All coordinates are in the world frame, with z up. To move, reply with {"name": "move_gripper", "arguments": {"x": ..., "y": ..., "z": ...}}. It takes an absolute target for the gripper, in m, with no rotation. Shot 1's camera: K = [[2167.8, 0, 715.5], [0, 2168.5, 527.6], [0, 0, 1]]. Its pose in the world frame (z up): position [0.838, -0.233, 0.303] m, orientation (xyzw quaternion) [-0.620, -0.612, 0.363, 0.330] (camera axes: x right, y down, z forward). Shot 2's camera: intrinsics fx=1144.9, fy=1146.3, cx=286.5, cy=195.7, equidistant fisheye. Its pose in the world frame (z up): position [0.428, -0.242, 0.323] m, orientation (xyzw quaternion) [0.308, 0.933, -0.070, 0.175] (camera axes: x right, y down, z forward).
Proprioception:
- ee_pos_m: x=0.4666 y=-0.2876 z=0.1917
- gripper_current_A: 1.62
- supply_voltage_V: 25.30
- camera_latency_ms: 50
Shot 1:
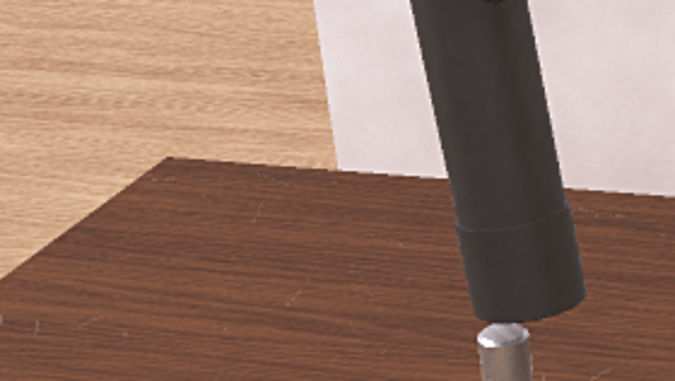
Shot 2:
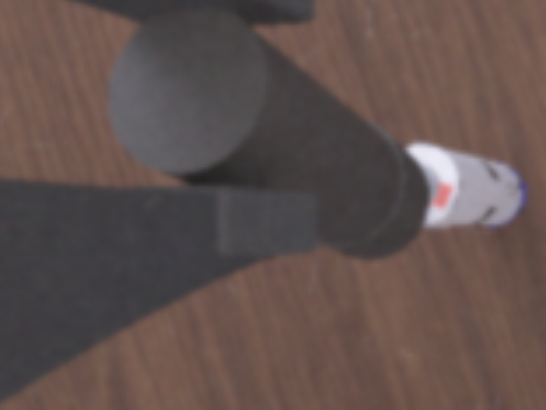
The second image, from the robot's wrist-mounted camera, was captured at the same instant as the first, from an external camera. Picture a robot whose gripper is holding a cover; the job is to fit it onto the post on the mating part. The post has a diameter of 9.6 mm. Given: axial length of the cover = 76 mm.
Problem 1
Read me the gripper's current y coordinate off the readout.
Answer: -0.2876 m
